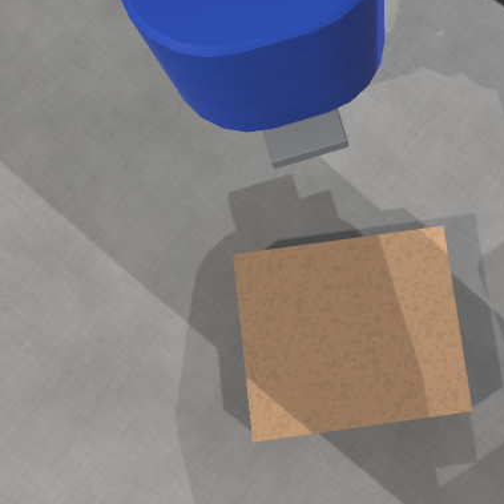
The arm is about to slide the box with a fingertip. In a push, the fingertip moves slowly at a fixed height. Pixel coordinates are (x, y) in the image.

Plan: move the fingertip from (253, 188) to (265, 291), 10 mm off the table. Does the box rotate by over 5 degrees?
Yes.
